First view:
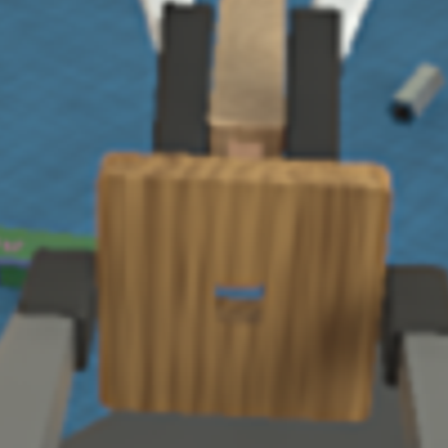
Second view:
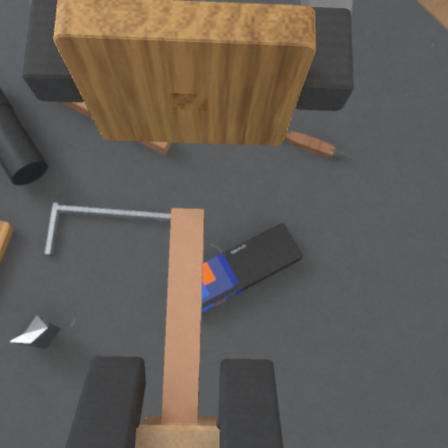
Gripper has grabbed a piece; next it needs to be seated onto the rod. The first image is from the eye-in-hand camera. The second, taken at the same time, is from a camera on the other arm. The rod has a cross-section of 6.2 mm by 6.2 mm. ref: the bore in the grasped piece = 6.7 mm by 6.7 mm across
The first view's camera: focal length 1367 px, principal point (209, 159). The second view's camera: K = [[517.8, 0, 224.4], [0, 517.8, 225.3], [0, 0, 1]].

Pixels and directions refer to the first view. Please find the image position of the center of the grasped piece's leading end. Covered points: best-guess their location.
(239, 277)
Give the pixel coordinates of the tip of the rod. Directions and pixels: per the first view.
(240, 272)
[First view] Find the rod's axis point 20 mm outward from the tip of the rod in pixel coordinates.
(236, 347)
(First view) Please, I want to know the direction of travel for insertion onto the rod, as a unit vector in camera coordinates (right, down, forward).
[0.04, -0.48, 0.88]
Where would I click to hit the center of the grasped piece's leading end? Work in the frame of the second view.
(189, 102)
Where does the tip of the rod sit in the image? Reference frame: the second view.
(188, 212)
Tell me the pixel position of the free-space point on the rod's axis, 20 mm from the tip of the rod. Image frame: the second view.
(191, 118)
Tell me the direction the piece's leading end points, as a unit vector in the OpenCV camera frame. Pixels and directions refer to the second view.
[-0.02, 0.97, -0.23]
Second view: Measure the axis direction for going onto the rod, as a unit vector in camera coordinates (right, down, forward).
[-0.02, 0.97, -0.23]
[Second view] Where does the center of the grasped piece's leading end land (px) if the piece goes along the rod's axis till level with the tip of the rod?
(185, 196)
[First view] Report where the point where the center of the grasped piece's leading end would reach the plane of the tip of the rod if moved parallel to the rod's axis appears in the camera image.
(242, 213)
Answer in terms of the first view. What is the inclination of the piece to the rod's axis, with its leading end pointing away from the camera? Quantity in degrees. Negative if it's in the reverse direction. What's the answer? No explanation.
0
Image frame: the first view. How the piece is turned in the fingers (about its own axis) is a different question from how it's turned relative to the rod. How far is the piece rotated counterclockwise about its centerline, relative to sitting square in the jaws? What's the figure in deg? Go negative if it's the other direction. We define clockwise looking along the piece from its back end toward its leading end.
0
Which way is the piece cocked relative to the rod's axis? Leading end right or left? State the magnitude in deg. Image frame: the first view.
0°
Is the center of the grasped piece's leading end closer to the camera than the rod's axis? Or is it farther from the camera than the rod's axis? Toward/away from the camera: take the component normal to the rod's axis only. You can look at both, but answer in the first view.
Closer
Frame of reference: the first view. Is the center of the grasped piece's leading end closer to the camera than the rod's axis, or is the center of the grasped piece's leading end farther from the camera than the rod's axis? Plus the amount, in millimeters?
Closer, 11.0 mm
